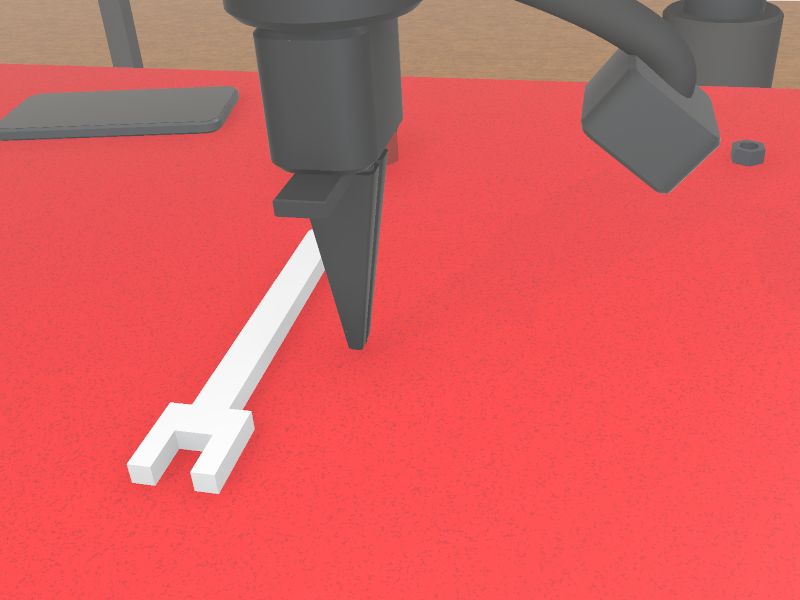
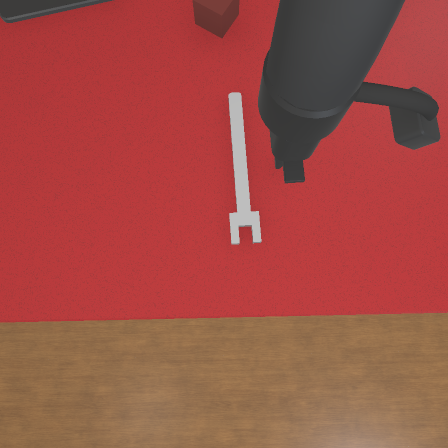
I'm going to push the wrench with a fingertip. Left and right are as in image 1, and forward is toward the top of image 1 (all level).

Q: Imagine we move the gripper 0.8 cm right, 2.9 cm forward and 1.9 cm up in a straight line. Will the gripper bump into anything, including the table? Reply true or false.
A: false
